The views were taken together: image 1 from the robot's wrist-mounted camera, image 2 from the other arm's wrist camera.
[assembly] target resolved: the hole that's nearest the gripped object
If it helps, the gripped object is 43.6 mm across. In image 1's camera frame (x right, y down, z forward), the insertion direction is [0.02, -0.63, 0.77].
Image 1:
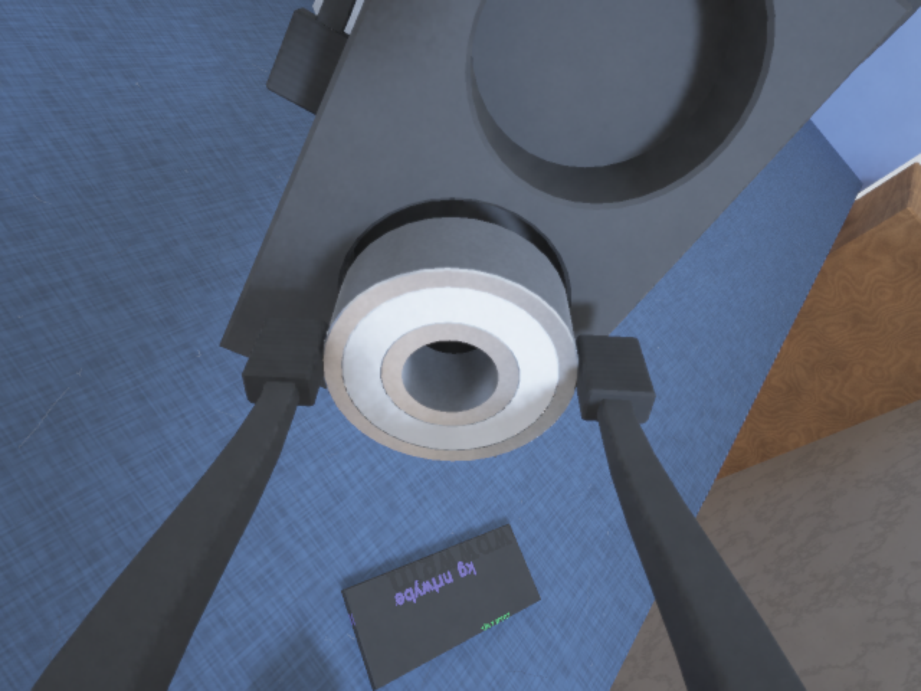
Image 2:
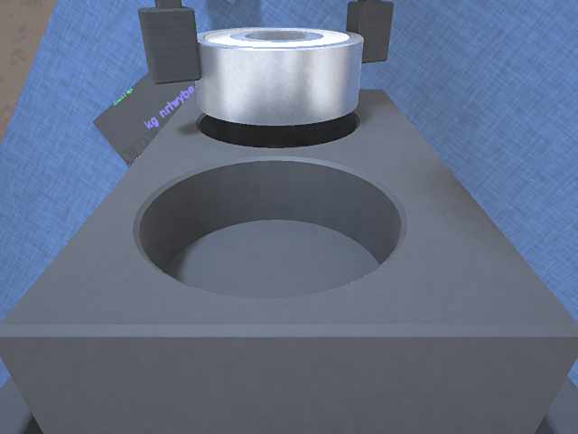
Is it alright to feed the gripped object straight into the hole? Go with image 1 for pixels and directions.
Yes. It's lined up and straight, so push it straight in.
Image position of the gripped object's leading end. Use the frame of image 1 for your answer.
(453, 320)
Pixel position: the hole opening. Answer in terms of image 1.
(454, 305)
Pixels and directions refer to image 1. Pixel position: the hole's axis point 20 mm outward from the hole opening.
(450, 372)
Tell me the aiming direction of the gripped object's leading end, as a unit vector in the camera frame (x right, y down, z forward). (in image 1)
[0.02, -0.63, 0.77]
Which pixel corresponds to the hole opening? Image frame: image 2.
(278, 118)
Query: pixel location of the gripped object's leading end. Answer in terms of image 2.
(278, 100)
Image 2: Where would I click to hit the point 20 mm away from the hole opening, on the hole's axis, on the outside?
(277, 41)
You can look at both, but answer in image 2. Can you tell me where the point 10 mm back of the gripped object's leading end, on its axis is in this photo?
(277, 61)
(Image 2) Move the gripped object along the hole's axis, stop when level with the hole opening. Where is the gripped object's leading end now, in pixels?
(278, 118)
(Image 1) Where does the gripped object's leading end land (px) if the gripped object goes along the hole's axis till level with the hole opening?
(454, 305)
